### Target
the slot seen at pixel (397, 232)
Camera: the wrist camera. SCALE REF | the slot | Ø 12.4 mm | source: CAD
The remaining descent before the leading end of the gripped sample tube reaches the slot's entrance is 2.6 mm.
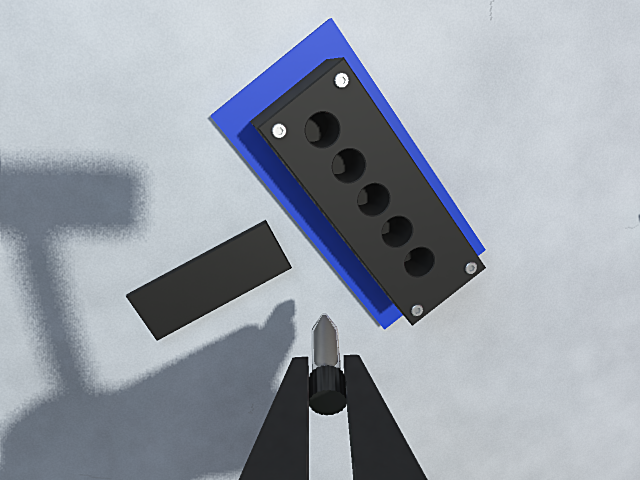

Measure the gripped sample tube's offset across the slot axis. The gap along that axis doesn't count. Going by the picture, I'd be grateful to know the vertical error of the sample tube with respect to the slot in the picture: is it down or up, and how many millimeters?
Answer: Down, 31.6 mm

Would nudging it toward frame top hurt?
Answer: No

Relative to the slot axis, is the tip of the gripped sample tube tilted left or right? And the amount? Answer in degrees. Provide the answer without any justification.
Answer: 10° right

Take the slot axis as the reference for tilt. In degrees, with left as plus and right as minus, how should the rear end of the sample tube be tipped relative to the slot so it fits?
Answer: -10°

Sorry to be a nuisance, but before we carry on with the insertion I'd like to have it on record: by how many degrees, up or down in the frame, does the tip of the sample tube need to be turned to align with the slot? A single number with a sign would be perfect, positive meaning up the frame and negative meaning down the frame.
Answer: -17°

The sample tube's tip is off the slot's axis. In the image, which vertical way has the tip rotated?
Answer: Up
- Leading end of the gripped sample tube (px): (324, 315)
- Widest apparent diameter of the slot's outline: 32 px
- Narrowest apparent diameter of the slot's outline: 29 px
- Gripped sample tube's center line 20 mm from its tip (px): (325, 351)
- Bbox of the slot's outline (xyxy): [382, 216, 412, 247]
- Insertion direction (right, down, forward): [-0.20, -0.30, 0.93]
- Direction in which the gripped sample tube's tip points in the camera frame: [-0.02, -0.57, 0.82]
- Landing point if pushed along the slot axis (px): (322, 312)
